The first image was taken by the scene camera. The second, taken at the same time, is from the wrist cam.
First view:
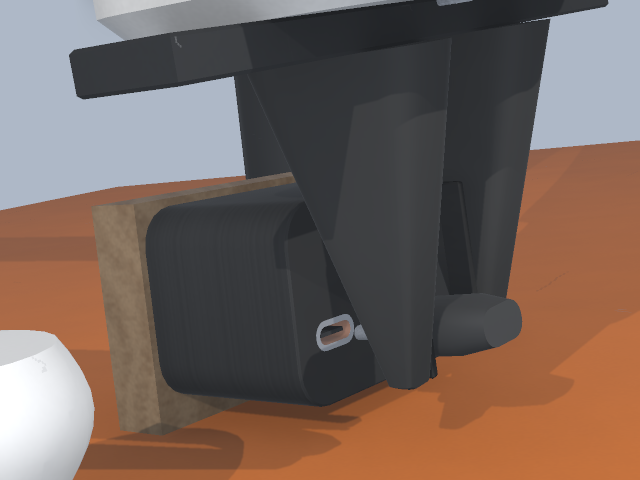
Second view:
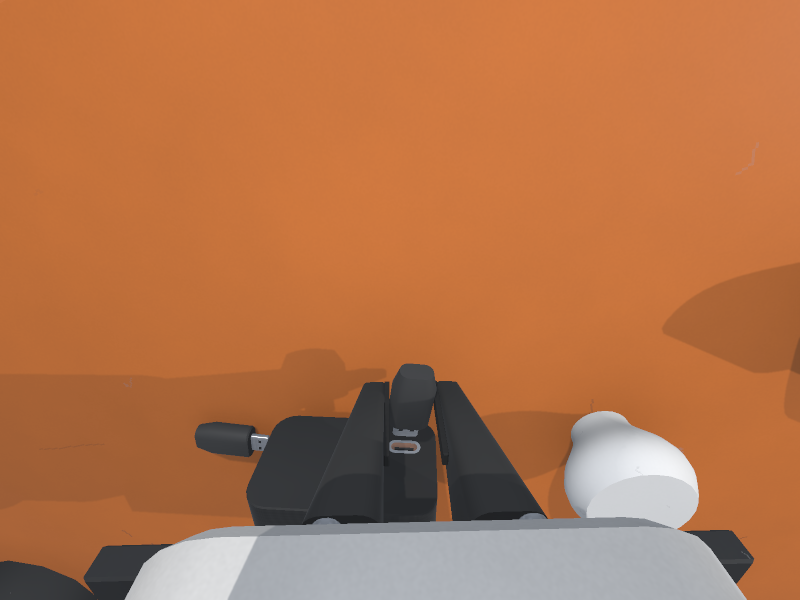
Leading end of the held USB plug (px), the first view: (369, 327)
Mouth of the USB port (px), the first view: (335, 332)
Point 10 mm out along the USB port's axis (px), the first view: (381, 334)
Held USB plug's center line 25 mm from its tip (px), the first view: (485, 323)
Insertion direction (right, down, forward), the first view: [-0.79, 0.01, 0.61]
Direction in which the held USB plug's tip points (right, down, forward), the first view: [-0.70, 0.08, 0.71]
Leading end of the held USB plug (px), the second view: (404, 433)
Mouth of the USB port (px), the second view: (404, 446)
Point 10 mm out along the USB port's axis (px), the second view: (404, 425)
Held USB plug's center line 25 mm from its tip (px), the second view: (415, 379)
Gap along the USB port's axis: 7.7 mm
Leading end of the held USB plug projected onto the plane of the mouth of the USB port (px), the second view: (404, 449)
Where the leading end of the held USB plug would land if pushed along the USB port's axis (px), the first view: (333, 326)

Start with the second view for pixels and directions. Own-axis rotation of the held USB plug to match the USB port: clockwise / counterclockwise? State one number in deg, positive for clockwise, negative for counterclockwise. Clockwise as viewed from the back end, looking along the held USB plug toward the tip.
+4.5

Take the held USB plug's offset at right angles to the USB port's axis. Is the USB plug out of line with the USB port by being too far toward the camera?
Yes

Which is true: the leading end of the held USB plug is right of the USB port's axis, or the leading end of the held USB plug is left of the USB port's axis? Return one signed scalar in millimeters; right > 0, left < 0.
+0.2

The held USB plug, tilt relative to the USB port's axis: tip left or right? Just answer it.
Left

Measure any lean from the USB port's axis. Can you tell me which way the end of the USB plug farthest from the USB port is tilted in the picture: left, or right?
Right

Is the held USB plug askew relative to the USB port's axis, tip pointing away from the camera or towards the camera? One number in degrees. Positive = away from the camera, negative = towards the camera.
+5.1
